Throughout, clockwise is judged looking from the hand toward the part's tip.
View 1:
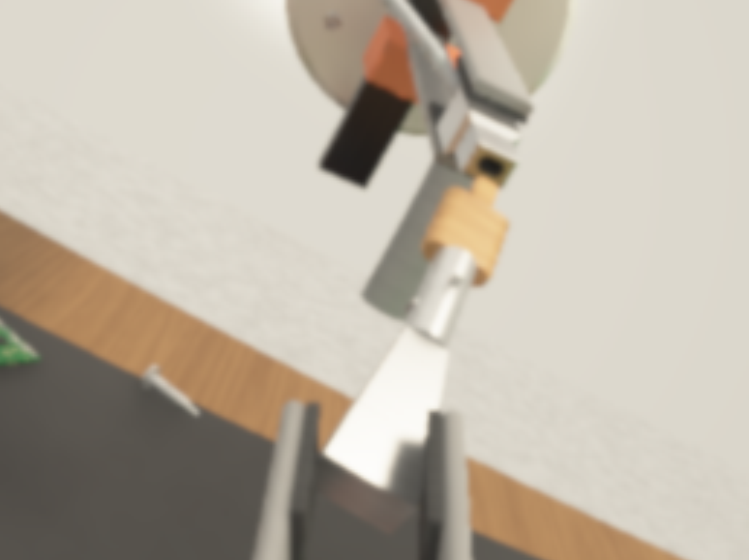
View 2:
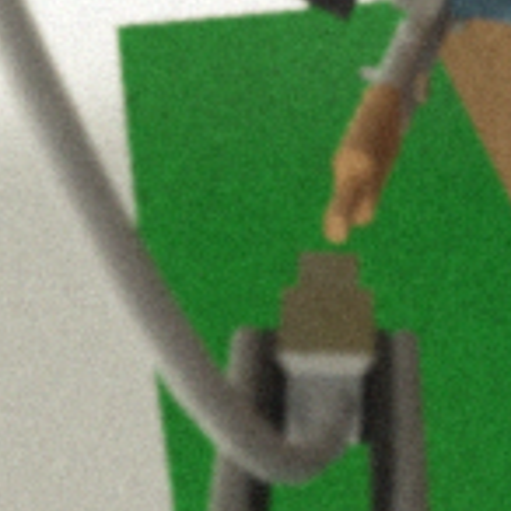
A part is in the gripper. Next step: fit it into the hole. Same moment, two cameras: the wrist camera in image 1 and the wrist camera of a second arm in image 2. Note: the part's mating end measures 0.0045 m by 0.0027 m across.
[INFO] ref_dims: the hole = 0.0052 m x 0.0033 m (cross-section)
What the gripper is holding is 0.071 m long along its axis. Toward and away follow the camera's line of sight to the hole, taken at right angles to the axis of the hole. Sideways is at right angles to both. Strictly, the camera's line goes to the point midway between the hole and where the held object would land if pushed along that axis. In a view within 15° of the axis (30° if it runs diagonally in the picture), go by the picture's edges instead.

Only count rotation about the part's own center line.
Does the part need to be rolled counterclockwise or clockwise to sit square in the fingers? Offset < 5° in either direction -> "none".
counterclockwise
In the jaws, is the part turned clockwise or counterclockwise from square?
clockwise
